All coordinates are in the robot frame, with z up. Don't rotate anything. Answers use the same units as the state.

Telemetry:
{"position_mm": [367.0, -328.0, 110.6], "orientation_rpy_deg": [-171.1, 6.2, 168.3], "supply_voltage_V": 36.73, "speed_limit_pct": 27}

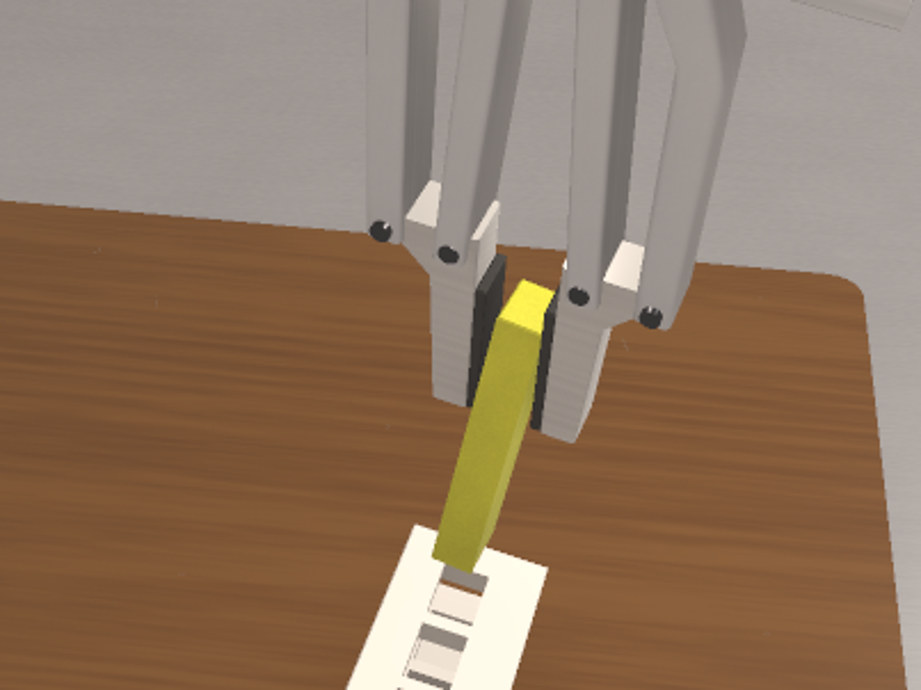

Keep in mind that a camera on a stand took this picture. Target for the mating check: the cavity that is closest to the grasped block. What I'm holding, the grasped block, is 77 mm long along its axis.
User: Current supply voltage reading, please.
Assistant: 36.73 V
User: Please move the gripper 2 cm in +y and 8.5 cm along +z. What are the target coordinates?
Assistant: [367.0, -308.0, 195.6]
